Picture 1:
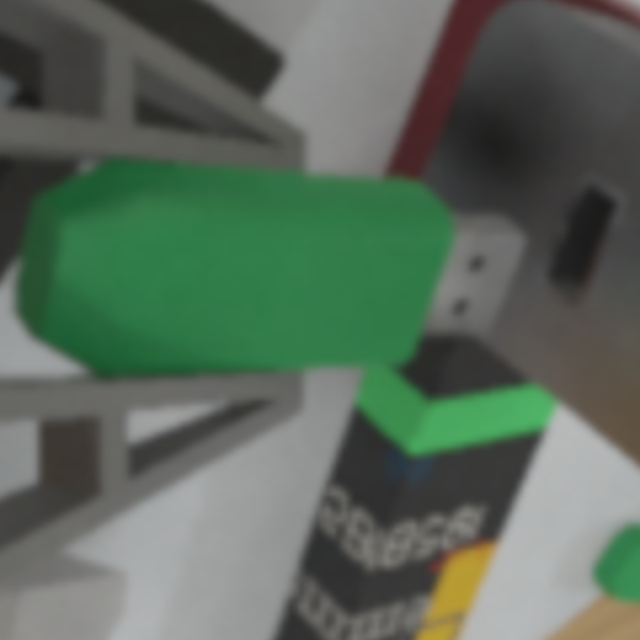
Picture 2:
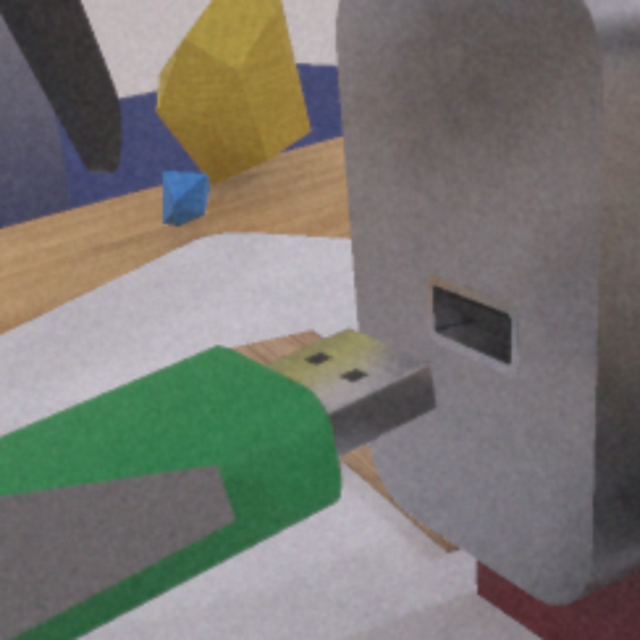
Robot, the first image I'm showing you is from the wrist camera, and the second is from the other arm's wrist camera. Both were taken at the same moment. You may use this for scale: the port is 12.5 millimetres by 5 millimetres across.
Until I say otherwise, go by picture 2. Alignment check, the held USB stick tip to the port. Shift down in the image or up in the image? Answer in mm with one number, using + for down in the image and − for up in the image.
-1.7
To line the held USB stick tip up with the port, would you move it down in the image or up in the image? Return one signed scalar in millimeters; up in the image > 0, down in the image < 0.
1.7
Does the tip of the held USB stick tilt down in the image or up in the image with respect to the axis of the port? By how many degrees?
8 deg up
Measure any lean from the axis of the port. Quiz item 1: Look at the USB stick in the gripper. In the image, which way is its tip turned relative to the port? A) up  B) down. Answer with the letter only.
A
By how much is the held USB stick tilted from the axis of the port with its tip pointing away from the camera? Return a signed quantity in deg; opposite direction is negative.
1
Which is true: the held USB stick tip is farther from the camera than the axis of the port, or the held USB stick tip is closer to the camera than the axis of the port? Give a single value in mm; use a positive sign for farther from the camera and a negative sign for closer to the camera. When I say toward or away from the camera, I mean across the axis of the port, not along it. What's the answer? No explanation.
-4.3
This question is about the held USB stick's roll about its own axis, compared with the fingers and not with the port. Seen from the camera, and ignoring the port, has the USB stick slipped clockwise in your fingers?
Yes
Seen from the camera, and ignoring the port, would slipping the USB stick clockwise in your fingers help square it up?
No
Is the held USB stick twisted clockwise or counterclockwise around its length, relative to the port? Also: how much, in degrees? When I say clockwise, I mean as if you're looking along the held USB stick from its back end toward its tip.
1 deg clockwise
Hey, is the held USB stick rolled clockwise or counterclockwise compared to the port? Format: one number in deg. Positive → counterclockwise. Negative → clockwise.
-1
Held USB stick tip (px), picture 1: (497,275)
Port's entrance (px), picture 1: (581,241)
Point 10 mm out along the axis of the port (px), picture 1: (525,237)
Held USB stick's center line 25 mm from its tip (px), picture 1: (298,272)
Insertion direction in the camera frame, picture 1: [0.64, -0.01, 0.77]
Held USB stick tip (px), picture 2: (392,366)
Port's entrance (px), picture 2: (471,323)
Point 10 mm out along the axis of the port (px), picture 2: (383,348)
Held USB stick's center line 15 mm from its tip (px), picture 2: (248,433)
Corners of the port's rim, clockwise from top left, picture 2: (432,284), (511,314), (512,366), (434,332)
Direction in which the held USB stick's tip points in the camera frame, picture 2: [0.78, -0.43, 0.47]
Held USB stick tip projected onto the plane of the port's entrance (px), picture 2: (500,334)
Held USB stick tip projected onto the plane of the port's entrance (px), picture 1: (566,277)
